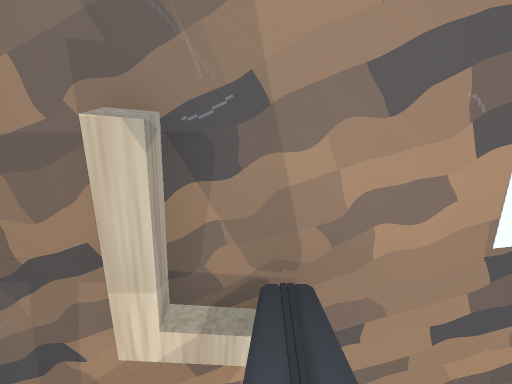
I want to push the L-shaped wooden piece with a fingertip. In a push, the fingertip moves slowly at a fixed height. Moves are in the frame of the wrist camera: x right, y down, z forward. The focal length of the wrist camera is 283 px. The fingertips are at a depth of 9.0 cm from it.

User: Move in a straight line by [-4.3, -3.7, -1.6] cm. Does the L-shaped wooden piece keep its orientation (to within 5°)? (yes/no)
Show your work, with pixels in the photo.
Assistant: The push goes from [285, 291] to [127, 171].
In the photo, it goes mostly left.
The center of mass is at [168, 282].
The push's line passes above the center of mass.
Pushing left, above the center of mass, turns it counterclockwise.
Answer: no
